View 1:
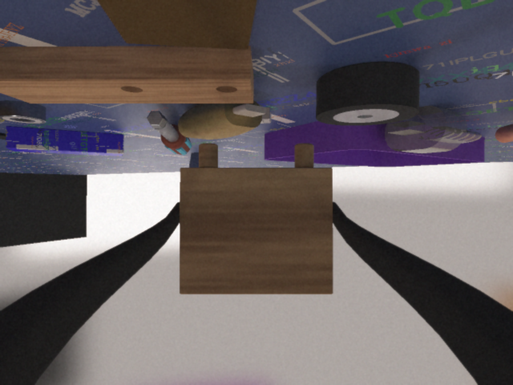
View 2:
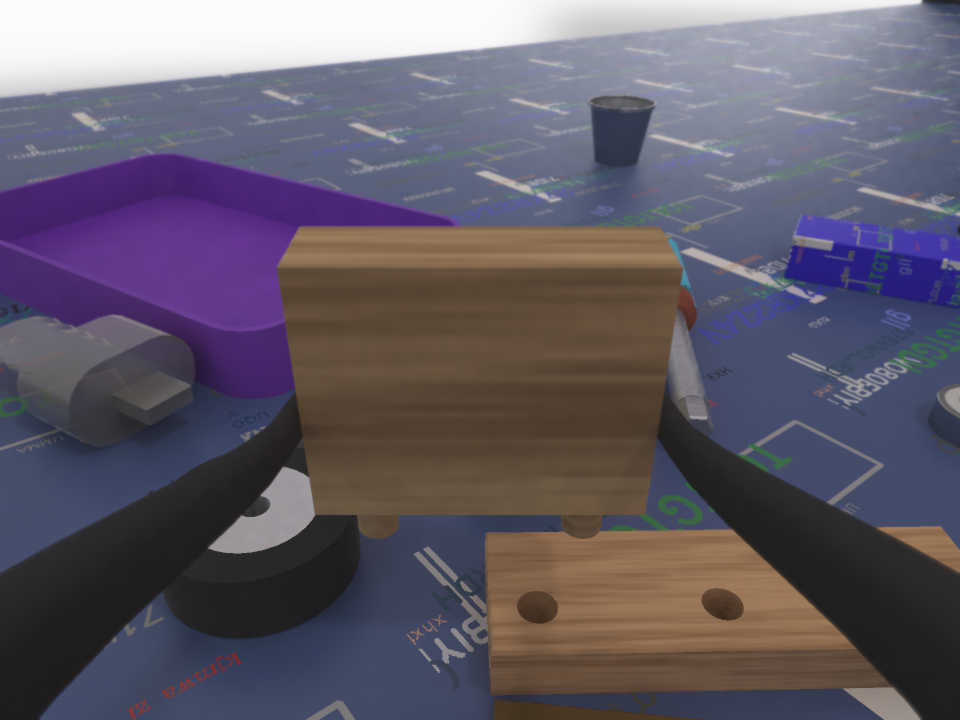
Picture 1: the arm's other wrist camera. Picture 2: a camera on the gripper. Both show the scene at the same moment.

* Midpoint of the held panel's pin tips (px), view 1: [256, 144]
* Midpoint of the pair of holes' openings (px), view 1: [179, 89]
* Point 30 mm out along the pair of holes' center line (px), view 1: [178, 166]
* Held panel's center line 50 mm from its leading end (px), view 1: [256, 274]
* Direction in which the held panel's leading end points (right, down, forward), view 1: [0.00, -1.00, 0.01]
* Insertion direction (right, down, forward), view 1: [0.01, -1.00, -0.01]
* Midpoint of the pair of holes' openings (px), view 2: [630, 605]
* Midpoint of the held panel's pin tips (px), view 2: [480, 526]
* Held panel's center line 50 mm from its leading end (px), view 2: [480, 278]
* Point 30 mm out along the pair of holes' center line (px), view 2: [649, 488]
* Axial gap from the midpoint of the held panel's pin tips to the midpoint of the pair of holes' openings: 21.0 mm
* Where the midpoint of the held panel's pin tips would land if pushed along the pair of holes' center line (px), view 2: [479, 606]
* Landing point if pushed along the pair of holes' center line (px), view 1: [256, 89]
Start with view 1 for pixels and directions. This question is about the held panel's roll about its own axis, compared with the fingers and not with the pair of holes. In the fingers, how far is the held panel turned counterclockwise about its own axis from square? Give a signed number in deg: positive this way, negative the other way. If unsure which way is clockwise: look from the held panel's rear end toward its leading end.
0
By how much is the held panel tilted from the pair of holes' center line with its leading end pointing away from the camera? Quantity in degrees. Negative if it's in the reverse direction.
+1
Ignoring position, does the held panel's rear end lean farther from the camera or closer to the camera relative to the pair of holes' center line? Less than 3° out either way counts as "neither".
neither
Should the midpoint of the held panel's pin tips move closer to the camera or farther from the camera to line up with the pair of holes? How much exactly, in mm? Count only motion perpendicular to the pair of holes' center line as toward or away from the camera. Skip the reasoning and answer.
Farther, 4.1 mm
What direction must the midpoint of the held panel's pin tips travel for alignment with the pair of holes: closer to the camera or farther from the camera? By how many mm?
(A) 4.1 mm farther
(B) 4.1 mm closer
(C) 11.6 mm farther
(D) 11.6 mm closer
A
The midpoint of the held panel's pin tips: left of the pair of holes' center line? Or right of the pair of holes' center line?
Right
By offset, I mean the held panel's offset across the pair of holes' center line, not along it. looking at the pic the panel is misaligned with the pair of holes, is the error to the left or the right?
to the right
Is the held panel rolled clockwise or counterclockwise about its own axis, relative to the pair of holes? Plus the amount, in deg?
Clockwise, 2°
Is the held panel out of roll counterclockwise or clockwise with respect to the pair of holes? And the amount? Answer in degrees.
Clockwise, 2°
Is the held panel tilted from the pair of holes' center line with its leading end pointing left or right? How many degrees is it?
0°
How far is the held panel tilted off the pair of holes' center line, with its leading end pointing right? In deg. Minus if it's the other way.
0
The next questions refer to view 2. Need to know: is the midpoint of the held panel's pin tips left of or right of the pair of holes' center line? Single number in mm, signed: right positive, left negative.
-29.6
